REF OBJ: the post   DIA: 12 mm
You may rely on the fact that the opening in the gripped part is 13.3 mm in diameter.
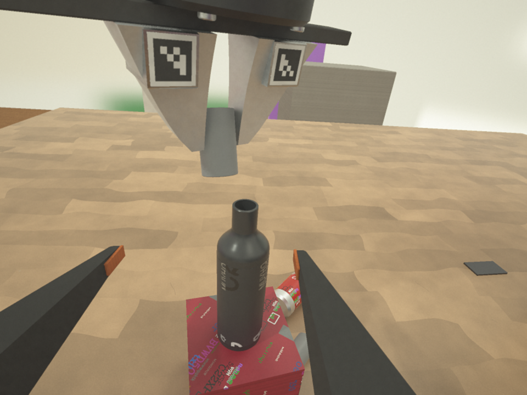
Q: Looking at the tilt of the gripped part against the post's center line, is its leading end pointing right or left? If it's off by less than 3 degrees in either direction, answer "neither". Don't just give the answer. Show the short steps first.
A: Leading end at (220, 174)
20 mm back along its center line: (216, 129)
If it were straight, that would be at (220, 131)
The difference has a component of 4.3 px left
At about 2.33 px/mm, that's 4.3 / 2.33 = 1.8 mm
Its upper end leans asin(1.8 / 20) = 5° that way, so its leading end points right
Final answer: right
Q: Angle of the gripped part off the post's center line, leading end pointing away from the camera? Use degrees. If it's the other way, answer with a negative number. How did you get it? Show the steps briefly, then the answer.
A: If it were straight, the gripped part would be seen about 66° from end-on
It's seen about 82° from end-on
Its upper end leans 82 - 66 = 16° farther from the camera, so its leading end points closer to the camera
Final answer: -16
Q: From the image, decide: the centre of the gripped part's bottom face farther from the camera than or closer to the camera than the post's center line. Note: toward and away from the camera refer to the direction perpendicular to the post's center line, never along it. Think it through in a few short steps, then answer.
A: Leading end at (220, 174), post at (245, 205)
Gap along the axis ≈ 10.1 mm
Pushed straight on, it lands at (220, 194)
Its miss has a component of 10.4 px farther from the camera
Scale that way ≈ 1.04 px/mm
Offset = 10.4 / 1.04 = 10.0 mm
Final answer: farther
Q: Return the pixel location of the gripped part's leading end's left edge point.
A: (202, 175)
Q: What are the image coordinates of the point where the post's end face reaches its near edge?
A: (245, 211)
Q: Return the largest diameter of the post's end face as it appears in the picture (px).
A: 26 px
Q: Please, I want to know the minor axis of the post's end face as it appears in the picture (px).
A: 13 px
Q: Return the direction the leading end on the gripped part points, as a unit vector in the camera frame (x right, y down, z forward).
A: [0.04, 0.97, 0.22]
